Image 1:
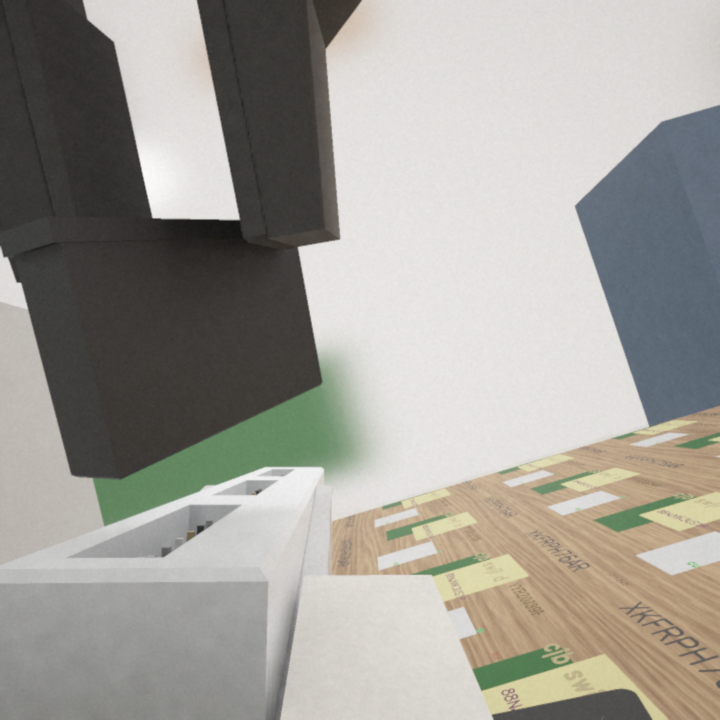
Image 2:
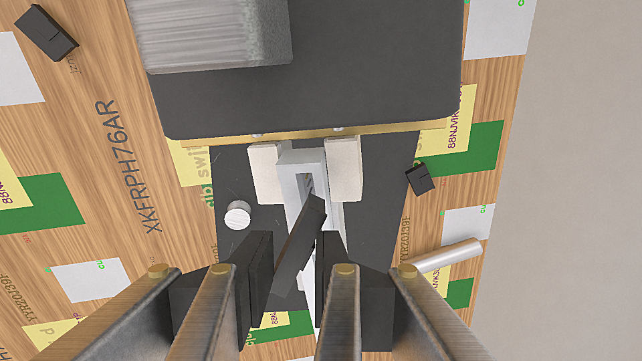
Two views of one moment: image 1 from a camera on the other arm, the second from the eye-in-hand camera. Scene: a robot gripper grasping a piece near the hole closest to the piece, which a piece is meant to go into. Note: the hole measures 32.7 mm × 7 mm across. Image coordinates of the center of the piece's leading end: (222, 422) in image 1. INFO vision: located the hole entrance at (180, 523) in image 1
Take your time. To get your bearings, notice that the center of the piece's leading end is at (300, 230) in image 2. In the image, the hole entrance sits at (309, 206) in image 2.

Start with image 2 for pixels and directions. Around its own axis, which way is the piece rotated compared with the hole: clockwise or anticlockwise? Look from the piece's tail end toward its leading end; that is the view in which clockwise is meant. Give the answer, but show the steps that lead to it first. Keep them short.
Across its leading end, its midline runs from (292, 227) to (307, 233)
Matched to the hole, that would run from (292, 231) to (308, 229)
So it's rolled about 32° clockwise
Final answer: clockwise
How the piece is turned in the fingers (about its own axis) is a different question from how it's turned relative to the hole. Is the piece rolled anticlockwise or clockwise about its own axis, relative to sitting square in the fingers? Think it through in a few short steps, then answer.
Across its leading end, its midline runs from (292, 227) to (307, 233)
Square in the fingers, that would run from (292, 230) to (308, 230)
So it's rolled about 26° clockwise
Final answer: clockwise
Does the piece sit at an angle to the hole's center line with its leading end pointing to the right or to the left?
left
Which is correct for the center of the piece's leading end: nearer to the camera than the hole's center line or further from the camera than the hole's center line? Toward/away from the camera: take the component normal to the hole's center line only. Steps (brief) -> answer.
Image 2: leading end at (300, 230), hole at (309, 206)
Image 1: leading end at (222, 422), hole at (180, 523)
Let g be the gap along the axis, d the offset away from image 2's camera, and s the offset to the right in image 2
s ≈ -0.8 mm
In image 2 it looks 10.5 mm out along the axis: 0.6 g + 0.8 d = 10.5
In image 1 it looks 10.8 mm out along the axis: 0.99 g + 0.11 d + 0.09 s = 10.8
Solving: g = 10.4 mm, d = 5.3 mm
Final answer: further
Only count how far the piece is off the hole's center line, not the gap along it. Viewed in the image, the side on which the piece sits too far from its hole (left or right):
Left
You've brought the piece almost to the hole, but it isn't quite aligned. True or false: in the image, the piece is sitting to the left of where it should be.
True
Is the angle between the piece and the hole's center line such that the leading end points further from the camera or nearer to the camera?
further
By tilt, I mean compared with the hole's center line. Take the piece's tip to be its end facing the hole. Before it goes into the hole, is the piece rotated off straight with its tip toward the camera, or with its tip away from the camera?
It's rotated with its tip away from the camera.
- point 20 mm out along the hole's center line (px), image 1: (190, 330)
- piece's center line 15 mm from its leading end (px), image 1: (194, 290)
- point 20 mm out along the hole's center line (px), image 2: (300, 236)
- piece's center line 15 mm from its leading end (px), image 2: (297, 245)
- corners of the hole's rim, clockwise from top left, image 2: (295, 173), (312, 172), (322, 235), (307, 235)
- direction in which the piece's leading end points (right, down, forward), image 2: [0.00, -0.22, 0.98]
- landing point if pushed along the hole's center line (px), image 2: (305, 215)
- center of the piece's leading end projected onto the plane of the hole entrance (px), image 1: (218, 516)
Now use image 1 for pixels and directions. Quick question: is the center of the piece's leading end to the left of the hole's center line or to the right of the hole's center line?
right
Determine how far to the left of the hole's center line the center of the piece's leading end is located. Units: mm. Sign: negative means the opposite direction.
-3.9
